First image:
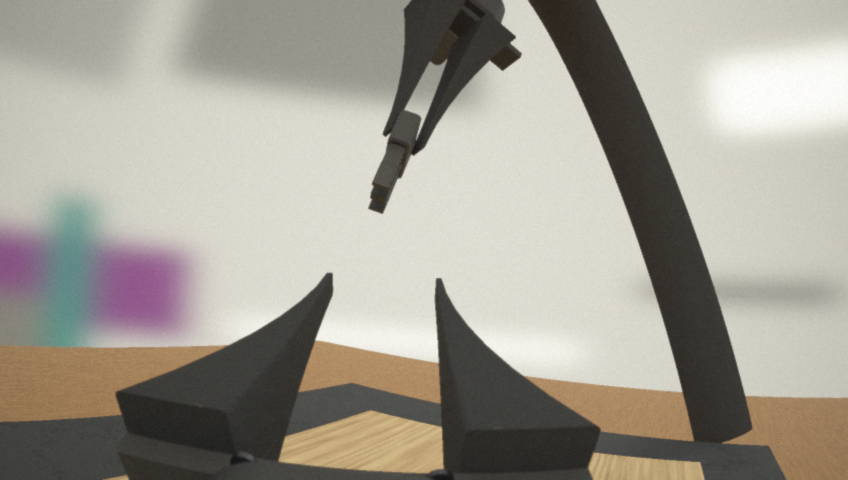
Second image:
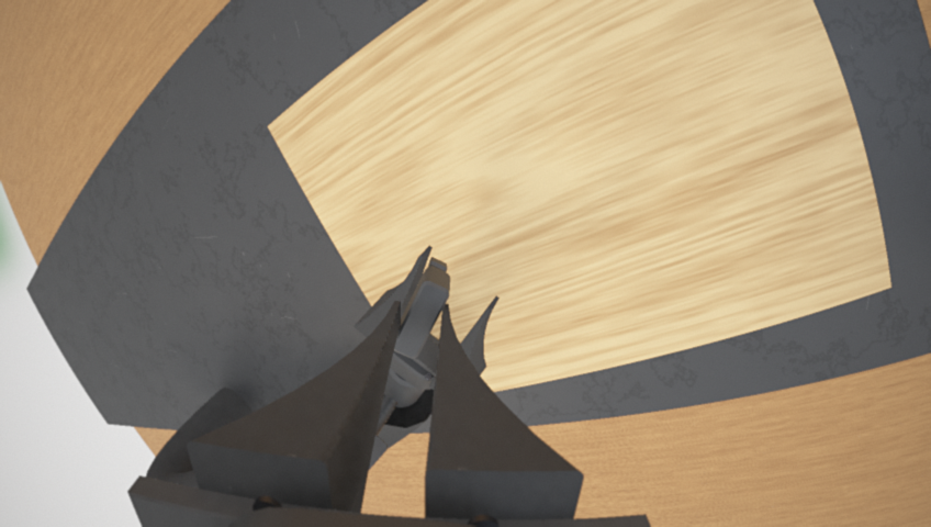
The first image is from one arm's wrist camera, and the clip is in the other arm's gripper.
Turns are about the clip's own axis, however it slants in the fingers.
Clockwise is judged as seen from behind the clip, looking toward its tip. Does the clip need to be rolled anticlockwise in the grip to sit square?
Yes
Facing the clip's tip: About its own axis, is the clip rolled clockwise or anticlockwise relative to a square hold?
Anticlockwise
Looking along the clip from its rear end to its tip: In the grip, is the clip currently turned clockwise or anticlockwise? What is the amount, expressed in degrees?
24° clockwise
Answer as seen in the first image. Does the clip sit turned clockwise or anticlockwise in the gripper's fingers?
Anticlockwise
